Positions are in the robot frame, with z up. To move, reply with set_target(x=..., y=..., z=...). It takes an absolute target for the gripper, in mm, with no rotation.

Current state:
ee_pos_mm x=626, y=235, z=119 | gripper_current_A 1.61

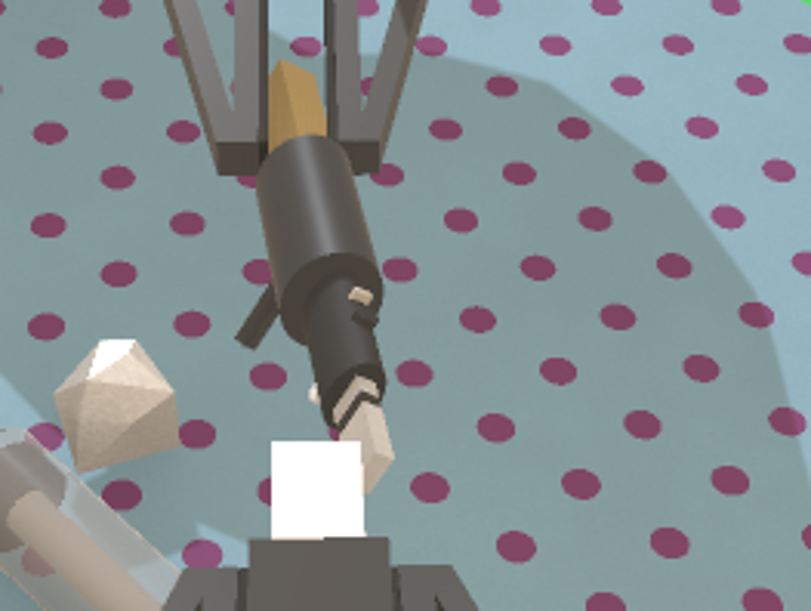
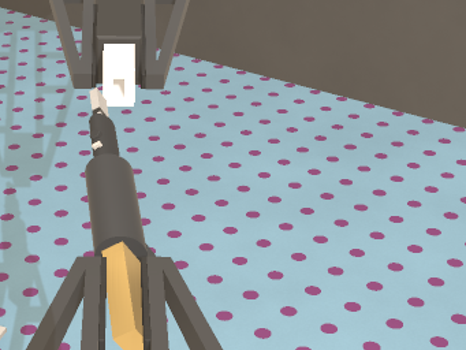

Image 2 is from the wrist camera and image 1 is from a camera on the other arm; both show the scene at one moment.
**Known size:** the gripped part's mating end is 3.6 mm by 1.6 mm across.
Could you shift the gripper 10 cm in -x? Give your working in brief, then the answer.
Now at x=626, y=235, z=119
Move by x=-100, y=0, z=0
x: 626 - 100 = 526
y: 235 + 0 = 235
z: 119 + 0 = 119
Final answer: set_target(x=526, y=235, z=119)
